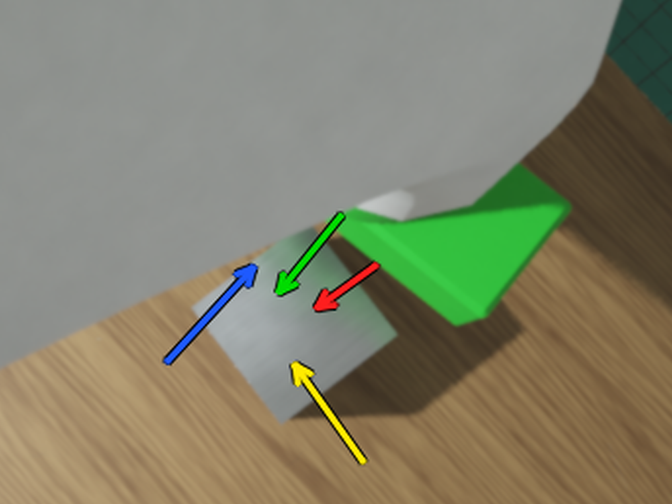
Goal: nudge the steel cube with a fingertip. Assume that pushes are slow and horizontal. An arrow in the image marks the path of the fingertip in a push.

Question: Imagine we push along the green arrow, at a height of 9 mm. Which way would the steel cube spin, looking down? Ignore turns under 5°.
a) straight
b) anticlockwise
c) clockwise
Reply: b
